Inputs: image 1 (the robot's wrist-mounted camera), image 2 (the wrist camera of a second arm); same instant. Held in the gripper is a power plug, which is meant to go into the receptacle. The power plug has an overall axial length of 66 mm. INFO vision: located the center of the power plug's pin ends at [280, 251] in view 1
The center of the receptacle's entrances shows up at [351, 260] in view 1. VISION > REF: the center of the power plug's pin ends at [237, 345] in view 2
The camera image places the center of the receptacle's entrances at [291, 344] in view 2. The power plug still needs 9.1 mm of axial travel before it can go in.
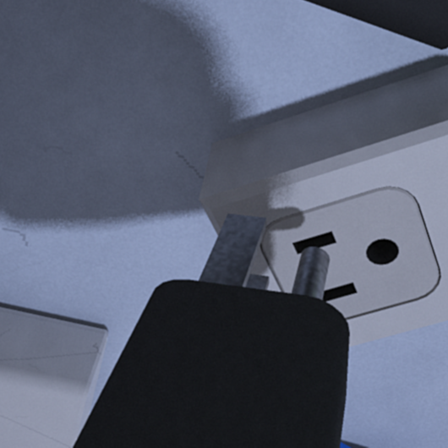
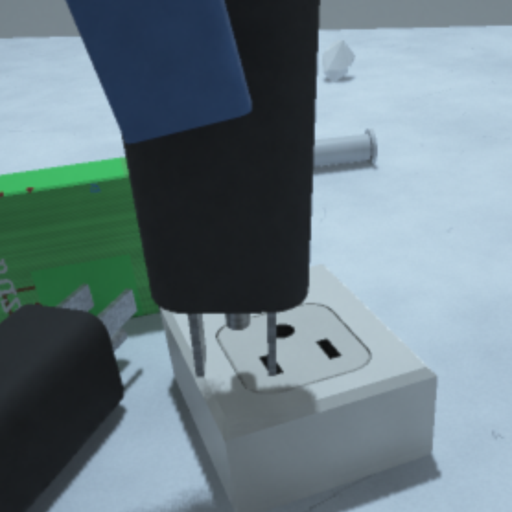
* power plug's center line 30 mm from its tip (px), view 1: [229, 421]
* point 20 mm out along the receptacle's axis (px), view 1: [364, 345]
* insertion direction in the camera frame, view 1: [-0.01, -0.45, 0.89]
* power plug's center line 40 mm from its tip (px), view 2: [224, 144]
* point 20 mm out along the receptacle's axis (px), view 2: [283, 257]
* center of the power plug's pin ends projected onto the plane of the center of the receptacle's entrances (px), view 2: [243, 384]
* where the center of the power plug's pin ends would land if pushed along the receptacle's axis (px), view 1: [280, 218]
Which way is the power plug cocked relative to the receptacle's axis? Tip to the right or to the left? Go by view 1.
right
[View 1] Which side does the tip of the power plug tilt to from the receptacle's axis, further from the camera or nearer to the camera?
nearer
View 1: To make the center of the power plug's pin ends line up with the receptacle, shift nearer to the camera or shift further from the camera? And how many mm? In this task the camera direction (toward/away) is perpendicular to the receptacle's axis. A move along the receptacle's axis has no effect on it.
further, 10.6 mm
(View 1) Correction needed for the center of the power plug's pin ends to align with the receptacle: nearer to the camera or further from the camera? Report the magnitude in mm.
further, 10.6 mm
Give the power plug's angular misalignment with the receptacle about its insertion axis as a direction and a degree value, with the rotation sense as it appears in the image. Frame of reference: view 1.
clockwise 20 deg
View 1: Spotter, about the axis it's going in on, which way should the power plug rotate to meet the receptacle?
Counterclockwise
